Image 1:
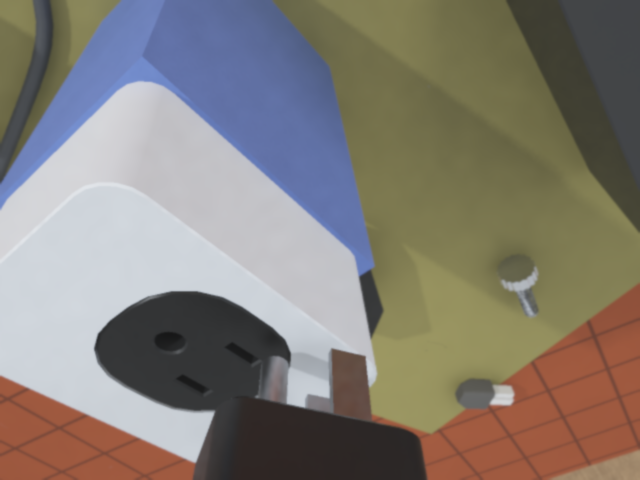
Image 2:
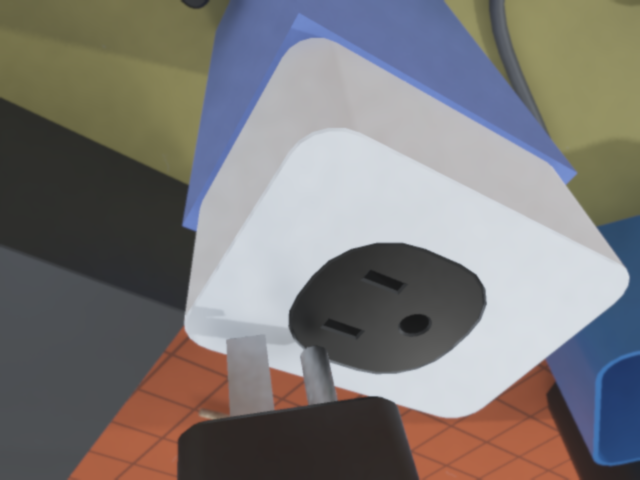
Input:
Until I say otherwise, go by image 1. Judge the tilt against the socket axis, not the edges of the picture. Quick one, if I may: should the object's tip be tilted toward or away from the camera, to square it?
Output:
Toward
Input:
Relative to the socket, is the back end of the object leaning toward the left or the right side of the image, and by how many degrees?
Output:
Toward the left side, 4 degrees
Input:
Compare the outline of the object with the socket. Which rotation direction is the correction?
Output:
Clockwise
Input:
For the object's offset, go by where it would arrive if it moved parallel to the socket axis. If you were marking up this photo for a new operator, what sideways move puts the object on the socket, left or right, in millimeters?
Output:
Left, 20 mm
